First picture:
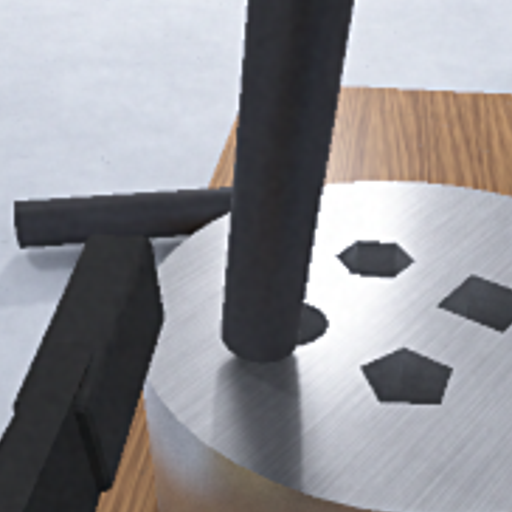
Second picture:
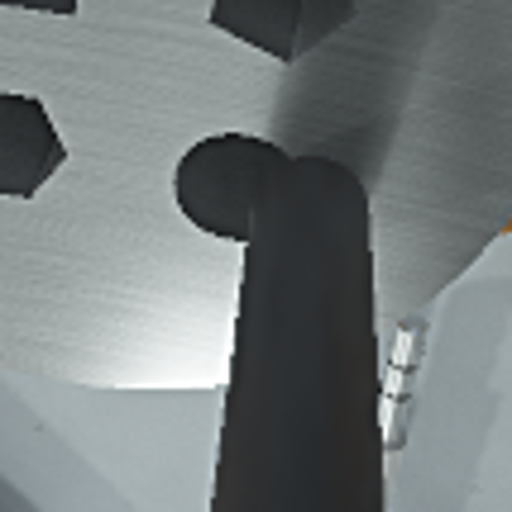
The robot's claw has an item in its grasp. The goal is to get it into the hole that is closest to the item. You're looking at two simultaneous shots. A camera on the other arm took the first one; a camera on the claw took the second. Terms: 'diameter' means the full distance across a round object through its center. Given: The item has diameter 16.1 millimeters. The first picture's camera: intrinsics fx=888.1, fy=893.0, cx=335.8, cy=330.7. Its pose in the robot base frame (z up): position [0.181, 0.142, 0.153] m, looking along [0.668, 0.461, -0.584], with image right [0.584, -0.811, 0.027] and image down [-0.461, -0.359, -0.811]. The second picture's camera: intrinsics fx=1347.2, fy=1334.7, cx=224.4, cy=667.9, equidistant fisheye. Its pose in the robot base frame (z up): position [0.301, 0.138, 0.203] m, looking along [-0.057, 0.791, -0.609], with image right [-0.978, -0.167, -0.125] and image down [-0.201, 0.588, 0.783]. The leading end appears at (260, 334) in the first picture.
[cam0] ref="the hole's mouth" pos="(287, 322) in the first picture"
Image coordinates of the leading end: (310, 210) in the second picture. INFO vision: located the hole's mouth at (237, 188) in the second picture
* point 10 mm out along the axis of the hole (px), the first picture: (287, 283)
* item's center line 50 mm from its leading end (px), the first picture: (286, 116)
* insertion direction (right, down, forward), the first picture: [-0.03, 0.81, 0.58]
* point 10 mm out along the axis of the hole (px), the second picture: (228, 226)
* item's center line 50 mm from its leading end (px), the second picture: (302, 395)
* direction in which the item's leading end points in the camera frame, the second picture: [0.07, -0.68, 0.73]
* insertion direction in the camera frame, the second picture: [0.12, -0.78, 0.61]
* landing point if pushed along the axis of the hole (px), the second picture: (311, 198)
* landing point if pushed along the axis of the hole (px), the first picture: (260, 347)
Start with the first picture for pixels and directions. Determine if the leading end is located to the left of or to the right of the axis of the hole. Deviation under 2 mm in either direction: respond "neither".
left
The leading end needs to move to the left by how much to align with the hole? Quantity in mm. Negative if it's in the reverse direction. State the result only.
-6
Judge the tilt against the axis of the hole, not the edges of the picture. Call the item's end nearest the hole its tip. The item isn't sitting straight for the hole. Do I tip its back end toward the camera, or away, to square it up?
Away
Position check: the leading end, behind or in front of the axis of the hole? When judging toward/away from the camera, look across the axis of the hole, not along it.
in front
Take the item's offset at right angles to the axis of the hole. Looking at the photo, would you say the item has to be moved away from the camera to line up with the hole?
Yes
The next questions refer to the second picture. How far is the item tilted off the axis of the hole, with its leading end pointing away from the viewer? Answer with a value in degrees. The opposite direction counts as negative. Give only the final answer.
10
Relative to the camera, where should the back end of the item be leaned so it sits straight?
Away from the camera
